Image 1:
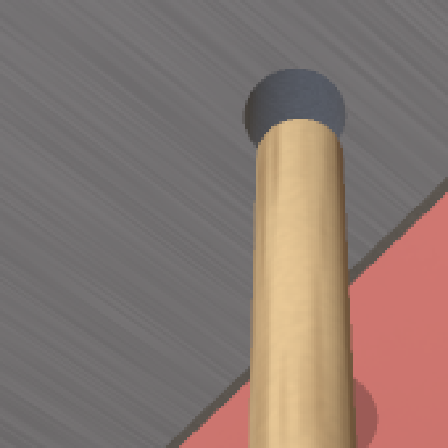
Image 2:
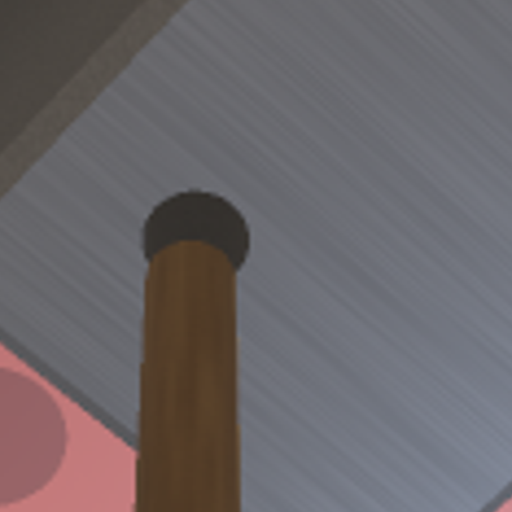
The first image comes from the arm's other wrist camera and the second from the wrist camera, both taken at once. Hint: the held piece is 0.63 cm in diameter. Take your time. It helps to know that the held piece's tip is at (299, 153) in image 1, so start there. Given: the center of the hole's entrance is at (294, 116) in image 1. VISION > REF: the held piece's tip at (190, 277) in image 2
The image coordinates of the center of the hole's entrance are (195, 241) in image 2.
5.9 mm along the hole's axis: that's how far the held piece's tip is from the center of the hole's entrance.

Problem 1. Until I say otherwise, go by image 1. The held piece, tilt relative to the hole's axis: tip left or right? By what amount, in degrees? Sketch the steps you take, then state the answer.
Tip at (299, 153)
30 mm back along its center line: (302, 409)
If it were straight, that would be at (303, 409)
The difference has a component of 1.7 px left
At about 16.84 px/mm, that's 1.7 / 16.84 = 0.1 mm
Its back end leans asin(0.1 / 30) = 0° that way
Final answer: 0°
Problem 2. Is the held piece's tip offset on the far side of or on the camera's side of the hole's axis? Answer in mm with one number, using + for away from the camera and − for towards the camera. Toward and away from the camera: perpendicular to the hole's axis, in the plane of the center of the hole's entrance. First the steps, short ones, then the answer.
Image 1: tip at (299, 153), hole at (294, 116)
Image 2: tip at (190, 277), hole at (195, 241)
Let g be the gap along the axis, d the offset away from image 1's camera, and s the offset to the right in image 1
s ≈ 0.3 mm
In image 1 it looks 2.6 mm out along the axis: 0.47 g + 0.88 d = 2.6
In image 2 it looks 2.5 mm out along the axis: 0.4 g - 0.92 d + 0.02 s = 2.5
Solving: g = 5.8 mm, d = -0.2 mm
Final answer: -0.2
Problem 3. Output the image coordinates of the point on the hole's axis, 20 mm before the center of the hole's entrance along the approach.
(296, 264)
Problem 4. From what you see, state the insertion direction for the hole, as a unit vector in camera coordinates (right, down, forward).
[0.03, -0.71, 0.70]
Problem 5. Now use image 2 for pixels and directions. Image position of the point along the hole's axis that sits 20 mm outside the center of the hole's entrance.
(193, 365)
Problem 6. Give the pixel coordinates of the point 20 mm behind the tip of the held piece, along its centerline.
(189, 409)
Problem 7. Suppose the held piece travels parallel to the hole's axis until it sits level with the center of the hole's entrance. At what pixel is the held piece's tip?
(191, 243)
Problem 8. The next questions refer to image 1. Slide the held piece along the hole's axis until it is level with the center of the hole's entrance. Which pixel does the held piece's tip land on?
(298, 114)
